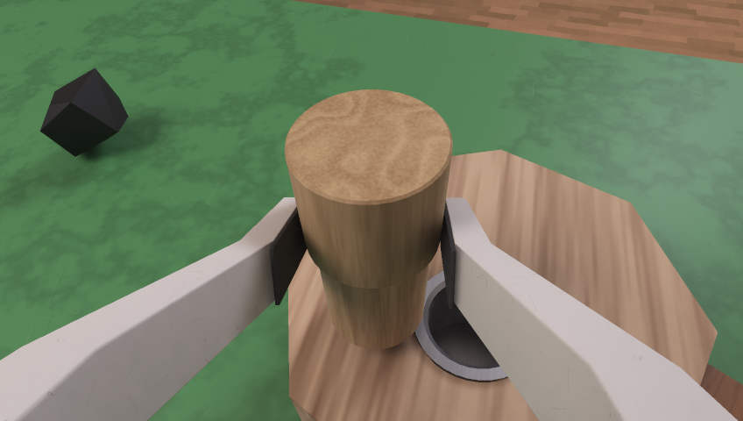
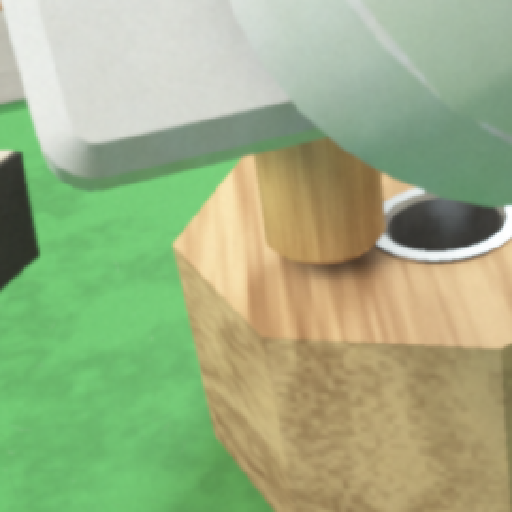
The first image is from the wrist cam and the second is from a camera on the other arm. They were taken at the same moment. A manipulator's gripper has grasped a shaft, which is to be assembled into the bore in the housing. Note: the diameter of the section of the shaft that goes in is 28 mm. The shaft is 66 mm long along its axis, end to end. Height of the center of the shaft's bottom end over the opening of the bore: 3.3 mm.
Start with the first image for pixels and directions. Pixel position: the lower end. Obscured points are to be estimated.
[376, 307]
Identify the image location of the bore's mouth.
[476, 317]
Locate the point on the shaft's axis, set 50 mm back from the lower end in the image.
[371, 195]
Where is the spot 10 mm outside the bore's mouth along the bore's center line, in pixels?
[479, 300]
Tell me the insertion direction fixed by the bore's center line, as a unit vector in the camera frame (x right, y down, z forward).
[0.06, 0.66, 0.75]
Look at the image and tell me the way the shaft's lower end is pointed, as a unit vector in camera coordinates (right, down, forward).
[0.03, 0.64, 0.77]
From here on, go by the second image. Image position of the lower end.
[326, 237]
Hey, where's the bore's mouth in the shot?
[444, 219]
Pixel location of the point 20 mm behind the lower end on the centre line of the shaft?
[318, 160]
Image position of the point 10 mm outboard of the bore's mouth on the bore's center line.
[441, 182]
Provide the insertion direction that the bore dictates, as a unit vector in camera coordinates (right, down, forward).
[0.06, 0.89, 0.46]
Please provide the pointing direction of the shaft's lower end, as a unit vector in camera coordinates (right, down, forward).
[0.02, 0.88, 0.47]
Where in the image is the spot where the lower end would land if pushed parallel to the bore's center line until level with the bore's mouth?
[328, 249]
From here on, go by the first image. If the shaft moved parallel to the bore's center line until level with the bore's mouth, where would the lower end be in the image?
[376, 312]
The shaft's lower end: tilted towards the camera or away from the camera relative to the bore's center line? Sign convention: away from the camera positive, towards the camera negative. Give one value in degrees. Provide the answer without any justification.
2
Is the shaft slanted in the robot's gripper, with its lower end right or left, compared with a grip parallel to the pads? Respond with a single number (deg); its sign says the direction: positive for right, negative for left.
-2
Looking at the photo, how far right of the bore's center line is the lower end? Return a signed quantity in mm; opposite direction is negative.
-29
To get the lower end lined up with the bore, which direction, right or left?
Right
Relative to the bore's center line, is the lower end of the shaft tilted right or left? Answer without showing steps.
Left
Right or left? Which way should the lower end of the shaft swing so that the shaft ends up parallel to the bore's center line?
Right
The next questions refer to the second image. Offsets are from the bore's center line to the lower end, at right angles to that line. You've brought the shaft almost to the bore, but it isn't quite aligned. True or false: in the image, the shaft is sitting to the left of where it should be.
True
